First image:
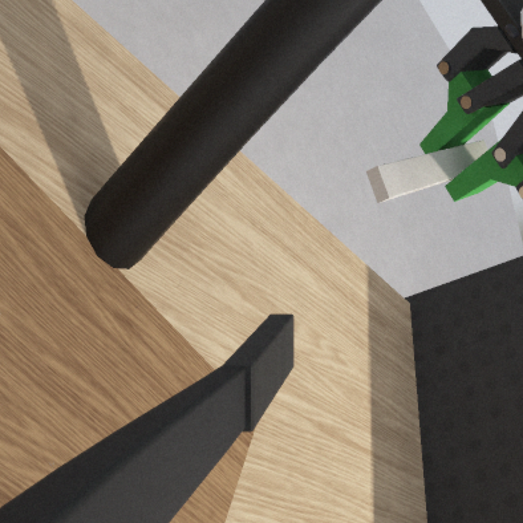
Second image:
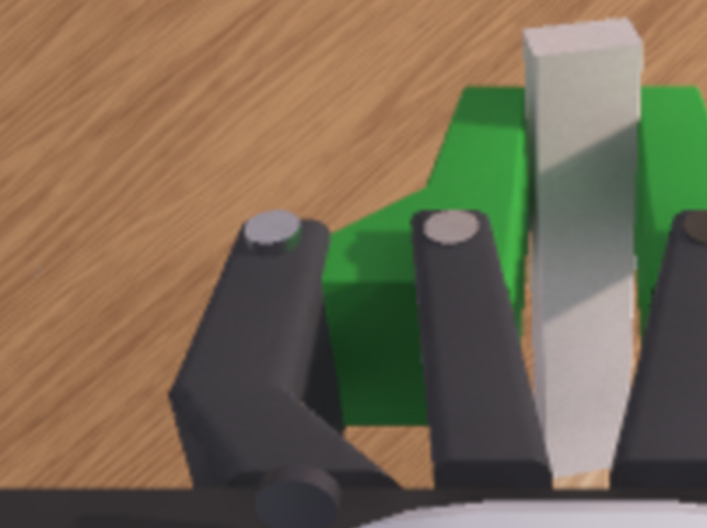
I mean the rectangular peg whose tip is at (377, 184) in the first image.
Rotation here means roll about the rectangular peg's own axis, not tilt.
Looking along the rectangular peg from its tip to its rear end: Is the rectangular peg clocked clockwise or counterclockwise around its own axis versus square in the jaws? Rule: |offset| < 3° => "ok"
Clockwise

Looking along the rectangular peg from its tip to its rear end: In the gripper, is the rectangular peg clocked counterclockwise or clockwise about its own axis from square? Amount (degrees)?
Clockwise, 14°
